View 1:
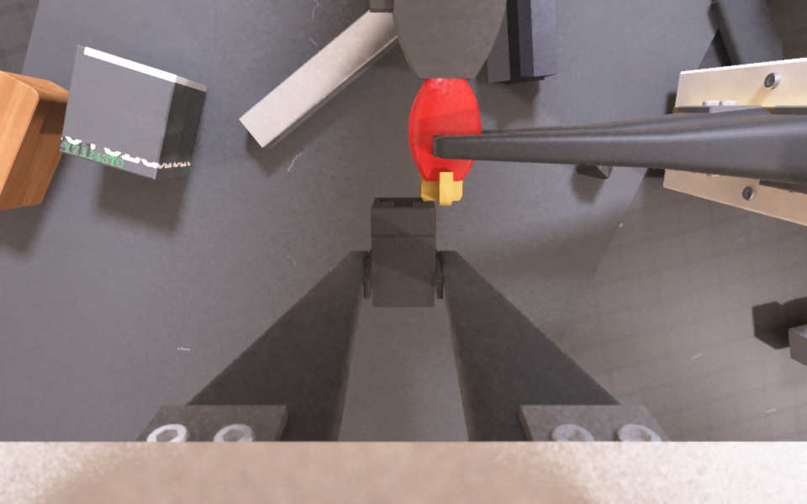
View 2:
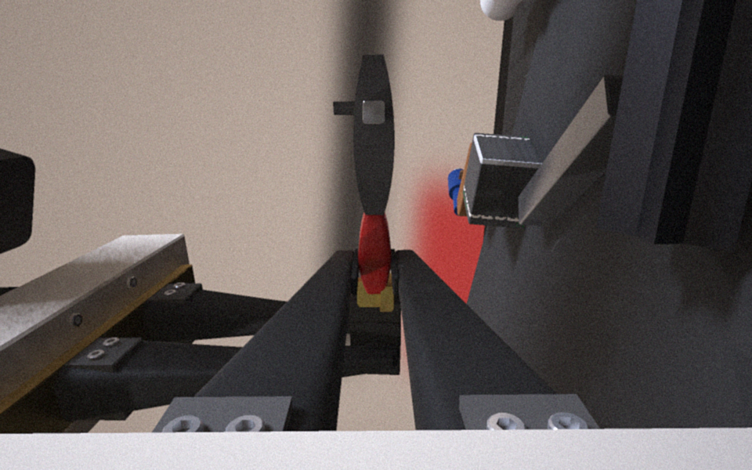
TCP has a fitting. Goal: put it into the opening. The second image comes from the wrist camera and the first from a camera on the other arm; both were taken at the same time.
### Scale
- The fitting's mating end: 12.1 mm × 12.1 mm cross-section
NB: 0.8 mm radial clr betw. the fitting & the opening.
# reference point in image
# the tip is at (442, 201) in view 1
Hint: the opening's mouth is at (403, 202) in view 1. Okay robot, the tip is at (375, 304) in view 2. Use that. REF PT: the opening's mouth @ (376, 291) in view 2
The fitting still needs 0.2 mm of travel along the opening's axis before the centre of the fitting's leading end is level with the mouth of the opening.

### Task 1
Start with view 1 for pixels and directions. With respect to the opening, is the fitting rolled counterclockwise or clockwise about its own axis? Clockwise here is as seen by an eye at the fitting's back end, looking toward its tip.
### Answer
counterclockwise
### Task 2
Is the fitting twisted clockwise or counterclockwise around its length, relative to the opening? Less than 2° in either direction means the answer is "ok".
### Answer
counterclockwise
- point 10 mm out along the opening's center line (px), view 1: (403, 167)
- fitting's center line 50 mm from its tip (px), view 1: (446, 13)
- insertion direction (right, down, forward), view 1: [0.00, 0.96, 0.28]
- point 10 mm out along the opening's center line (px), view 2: (376, 266)
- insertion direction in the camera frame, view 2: [0.01, 0.96, 0.29]
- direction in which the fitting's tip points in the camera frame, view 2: [0.01, 0.96, 0.29]
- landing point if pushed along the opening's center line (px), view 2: (375, 305)
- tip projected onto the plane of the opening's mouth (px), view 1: (442, 202)
